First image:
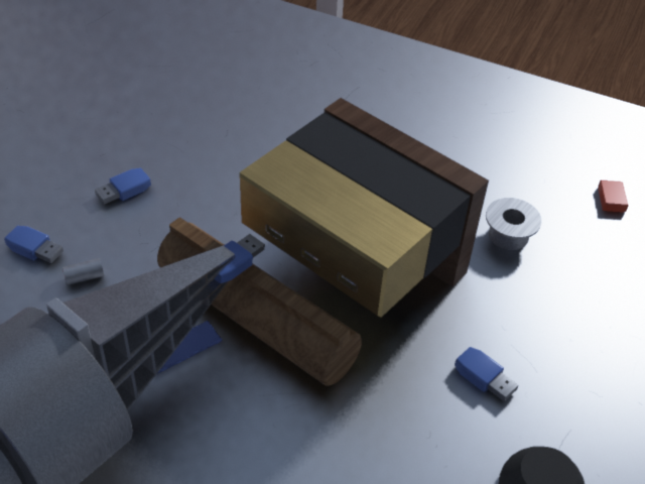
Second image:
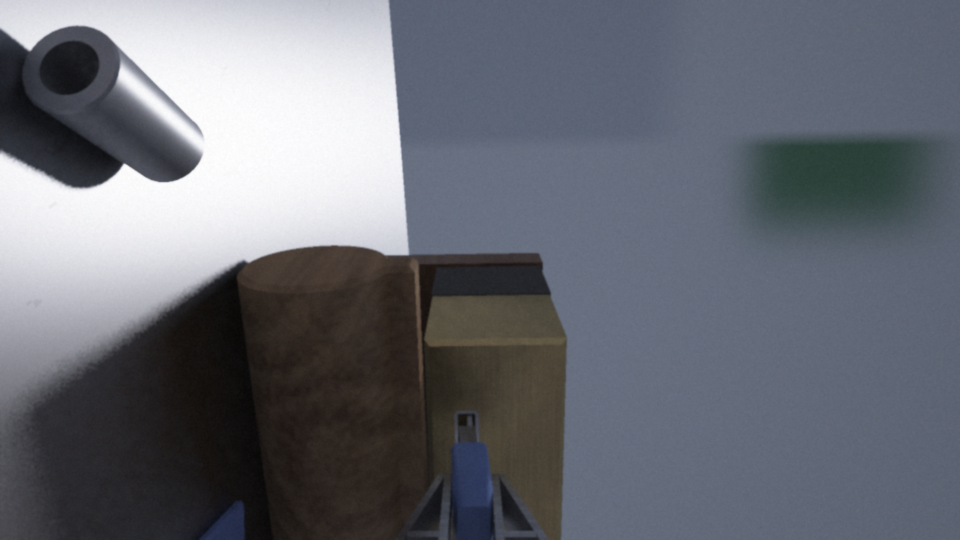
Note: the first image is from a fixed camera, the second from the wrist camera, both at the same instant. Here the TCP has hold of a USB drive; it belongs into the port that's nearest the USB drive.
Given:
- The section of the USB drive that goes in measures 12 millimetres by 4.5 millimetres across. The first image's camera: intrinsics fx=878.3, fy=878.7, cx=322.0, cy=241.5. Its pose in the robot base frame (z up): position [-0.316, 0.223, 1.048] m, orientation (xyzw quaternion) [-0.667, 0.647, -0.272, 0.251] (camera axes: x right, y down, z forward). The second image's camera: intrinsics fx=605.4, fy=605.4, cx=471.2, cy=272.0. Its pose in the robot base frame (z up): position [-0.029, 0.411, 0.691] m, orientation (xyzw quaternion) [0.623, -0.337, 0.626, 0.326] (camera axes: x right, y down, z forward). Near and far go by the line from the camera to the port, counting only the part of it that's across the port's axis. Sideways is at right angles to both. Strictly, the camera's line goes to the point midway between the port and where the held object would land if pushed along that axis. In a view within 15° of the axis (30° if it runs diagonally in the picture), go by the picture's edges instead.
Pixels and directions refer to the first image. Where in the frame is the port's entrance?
(274, 233)
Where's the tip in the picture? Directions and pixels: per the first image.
(257, 241)
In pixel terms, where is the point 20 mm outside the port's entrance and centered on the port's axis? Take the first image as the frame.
(250, 252)
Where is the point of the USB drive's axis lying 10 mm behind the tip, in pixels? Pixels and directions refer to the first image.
(244, 250)
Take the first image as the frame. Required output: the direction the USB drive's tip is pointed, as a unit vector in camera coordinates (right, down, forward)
[0.66, -0.49, 0.57]
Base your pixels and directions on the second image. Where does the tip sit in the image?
(467, 445)
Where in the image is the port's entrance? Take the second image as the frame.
(466, 433)
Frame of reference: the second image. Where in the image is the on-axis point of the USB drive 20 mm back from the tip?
(470, 491)
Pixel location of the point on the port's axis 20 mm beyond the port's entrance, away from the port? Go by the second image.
(466, 474)
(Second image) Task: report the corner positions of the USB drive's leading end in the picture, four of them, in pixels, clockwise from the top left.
(458, 425), (475, 425), (475, 464), (458, 465)
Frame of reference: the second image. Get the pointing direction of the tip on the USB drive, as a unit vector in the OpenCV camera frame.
[-0.05, -0.27, 0.96]
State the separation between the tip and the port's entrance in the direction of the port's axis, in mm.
11
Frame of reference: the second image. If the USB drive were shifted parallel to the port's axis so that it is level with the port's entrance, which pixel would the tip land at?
(467, 423)
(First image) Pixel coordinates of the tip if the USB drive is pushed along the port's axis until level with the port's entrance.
(271, 230)
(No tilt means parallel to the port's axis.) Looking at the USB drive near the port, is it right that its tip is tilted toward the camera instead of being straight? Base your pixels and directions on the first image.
No
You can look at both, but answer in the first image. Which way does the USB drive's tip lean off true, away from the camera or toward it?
Away
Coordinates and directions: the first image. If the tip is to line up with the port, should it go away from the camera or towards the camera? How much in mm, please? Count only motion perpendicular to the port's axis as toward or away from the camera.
1 mm towards
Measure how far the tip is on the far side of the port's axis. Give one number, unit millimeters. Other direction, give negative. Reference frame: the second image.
-3
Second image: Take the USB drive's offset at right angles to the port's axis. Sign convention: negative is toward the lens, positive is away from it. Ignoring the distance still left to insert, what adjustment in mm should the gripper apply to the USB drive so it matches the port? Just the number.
3
